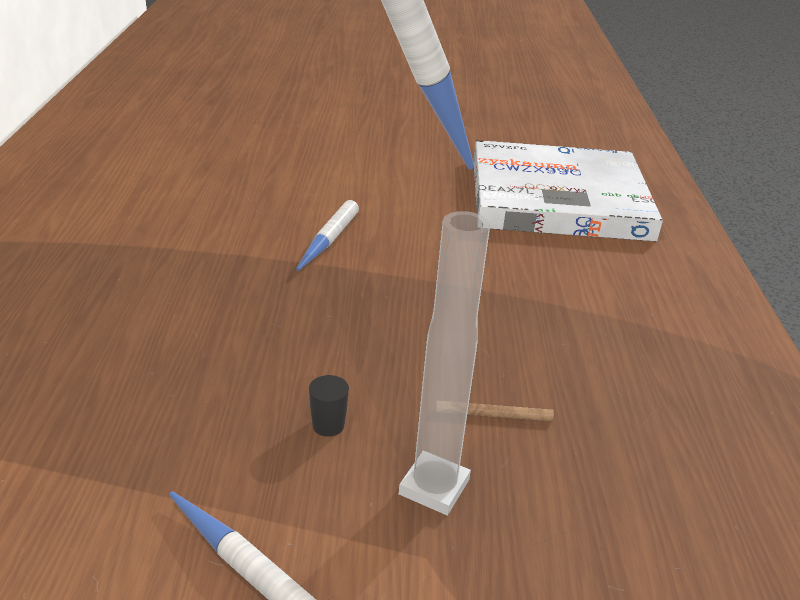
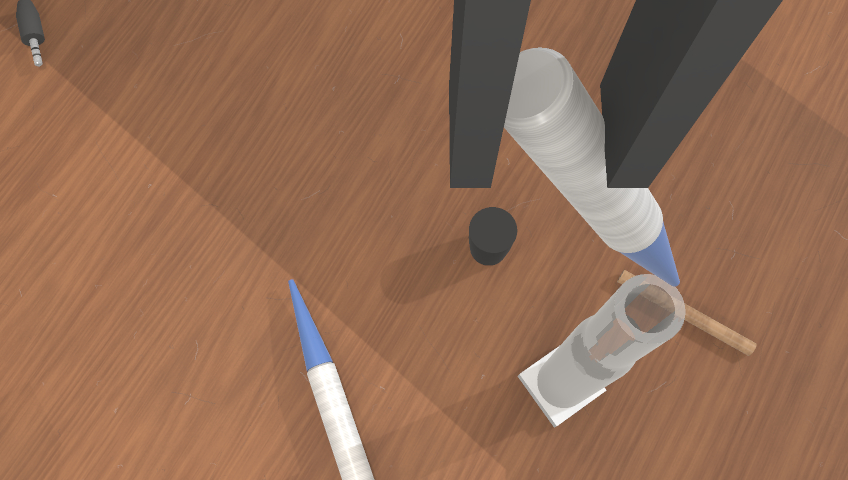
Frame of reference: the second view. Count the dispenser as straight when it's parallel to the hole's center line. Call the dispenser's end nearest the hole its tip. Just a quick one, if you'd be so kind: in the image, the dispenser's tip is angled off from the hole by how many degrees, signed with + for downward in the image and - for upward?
+3°
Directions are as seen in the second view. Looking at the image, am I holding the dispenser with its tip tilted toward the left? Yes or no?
No
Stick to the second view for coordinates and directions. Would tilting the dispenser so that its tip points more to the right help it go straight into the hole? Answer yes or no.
no
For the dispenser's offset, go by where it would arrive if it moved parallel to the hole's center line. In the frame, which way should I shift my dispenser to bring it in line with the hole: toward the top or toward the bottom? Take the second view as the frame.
bottom
